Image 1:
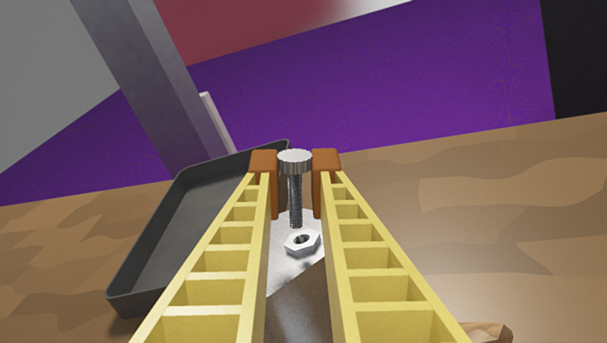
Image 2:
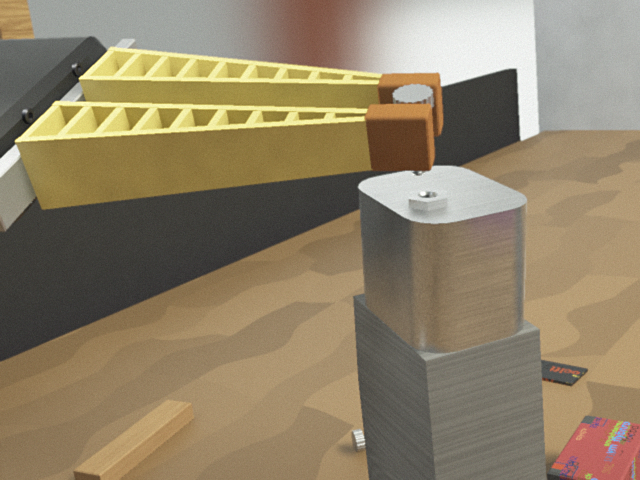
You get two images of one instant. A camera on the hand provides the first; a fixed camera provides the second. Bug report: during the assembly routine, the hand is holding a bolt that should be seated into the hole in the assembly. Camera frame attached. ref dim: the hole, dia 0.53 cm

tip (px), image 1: (296, 226)
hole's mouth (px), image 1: (301, 239)
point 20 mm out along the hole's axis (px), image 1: (286, 193)
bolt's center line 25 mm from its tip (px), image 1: (294, 162)
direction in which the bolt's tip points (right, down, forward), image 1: [0.01, 0.91, 0.42]
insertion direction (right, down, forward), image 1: [0.27, 0.87, 0.40]
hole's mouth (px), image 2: (427, 194)
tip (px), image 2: (418, 172)
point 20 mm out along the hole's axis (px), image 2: (426, 133)
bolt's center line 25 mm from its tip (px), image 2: (413, 101)
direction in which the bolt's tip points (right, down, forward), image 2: [0.13, 0.80, 0.58]
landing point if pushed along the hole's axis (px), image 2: (419, 194)
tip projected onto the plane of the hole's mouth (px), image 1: (301, 243)
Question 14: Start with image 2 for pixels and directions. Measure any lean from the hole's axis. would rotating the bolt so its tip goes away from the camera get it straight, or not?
no
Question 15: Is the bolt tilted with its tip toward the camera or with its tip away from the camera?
It's tilted 14.7° with its tip away from the camera.
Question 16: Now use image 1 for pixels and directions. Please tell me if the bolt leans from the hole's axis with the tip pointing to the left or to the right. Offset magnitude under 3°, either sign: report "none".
left
